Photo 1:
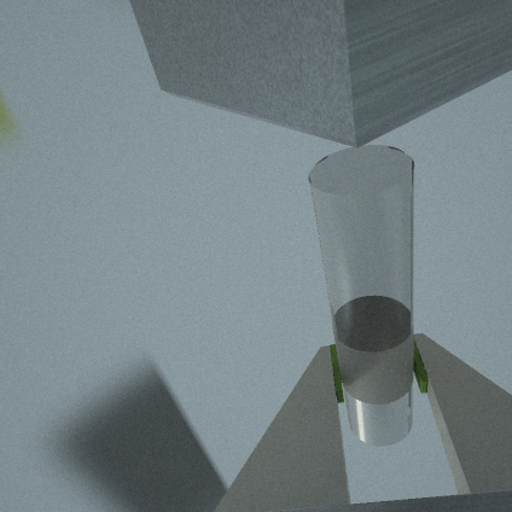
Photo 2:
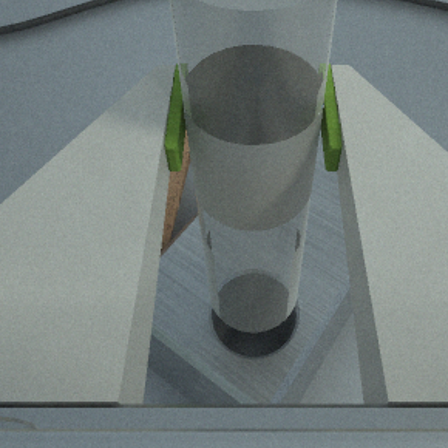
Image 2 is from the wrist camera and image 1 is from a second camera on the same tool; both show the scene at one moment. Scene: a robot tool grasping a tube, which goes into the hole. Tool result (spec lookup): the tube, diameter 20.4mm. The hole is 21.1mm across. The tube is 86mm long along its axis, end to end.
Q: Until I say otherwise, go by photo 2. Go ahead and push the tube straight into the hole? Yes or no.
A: Yes. It's lined up and straight, so guide it straight in.
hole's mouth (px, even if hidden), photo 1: (353, 98)
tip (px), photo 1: (359, 164)
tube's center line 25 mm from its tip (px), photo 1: (367, 266)
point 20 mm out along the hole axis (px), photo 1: (361, 199)
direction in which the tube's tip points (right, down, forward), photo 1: [-0.19, -0.76, -0.62]
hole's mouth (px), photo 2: (254, 311)
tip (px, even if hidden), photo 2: (253, 289)
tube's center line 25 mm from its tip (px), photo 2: (253, 233)
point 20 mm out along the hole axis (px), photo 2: (254, 273)
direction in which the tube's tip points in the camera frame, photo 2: [0.00, 0.69, 0.73]
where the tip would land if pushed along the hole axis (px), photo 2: (253, 311)
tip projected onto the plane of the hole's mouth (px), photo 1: (354, 98)

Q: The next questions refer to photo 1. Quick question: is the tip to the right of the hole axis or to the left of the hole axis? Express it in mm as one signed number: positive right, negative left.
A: +0.2
